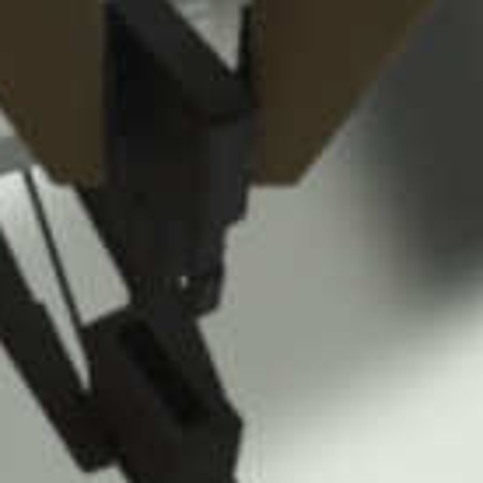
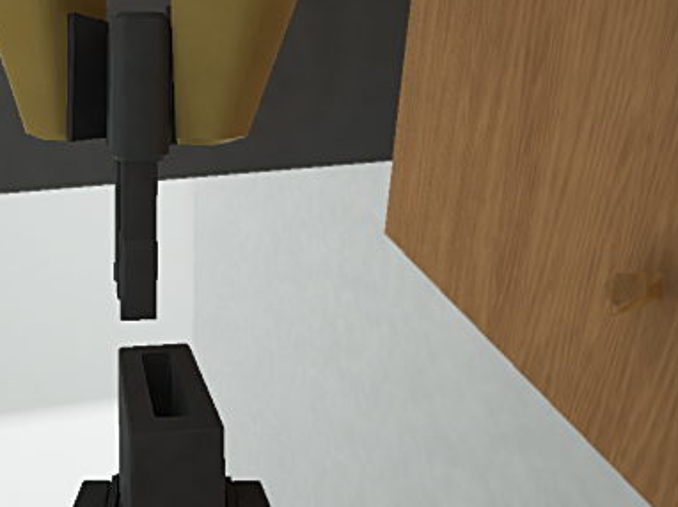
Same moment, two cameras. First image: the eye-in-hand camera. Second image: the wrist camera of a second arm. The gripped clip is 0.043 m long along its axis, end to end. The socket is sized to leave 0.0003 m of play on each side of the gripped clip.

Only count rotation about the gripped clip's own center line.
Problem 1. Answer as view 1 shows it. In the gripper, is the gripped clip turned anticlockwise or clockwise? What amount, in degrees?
anticlockwise, 31 degrees
